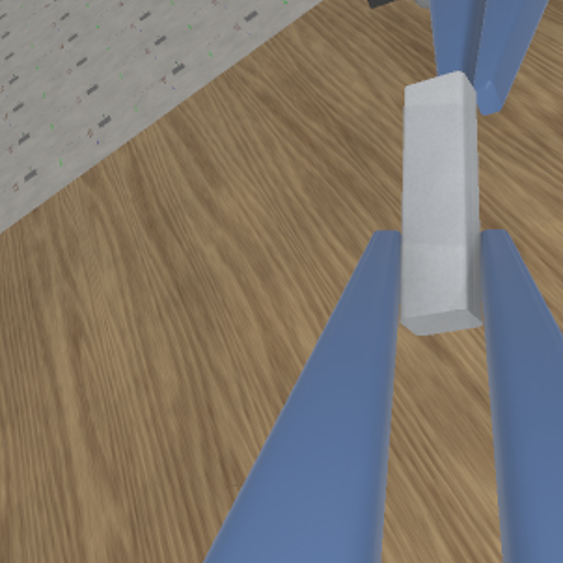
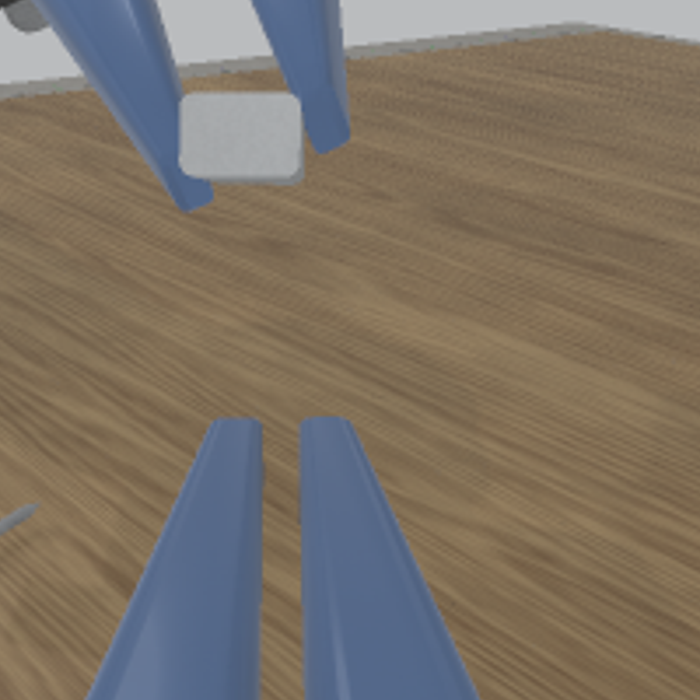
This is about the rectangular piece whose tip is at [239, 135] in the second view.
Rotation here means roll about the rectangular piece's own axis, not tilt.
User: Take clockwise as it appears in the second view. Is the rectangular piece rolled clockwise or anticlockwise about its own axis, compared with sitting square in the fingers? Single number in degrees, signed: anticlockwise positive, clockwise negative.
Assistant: -24

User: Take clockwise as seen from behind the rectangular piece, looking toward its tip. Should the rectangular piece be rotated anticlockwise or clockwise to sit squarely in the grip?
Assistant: Clockwise

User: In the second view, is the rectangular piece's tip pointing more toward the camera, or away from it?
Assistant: Toward
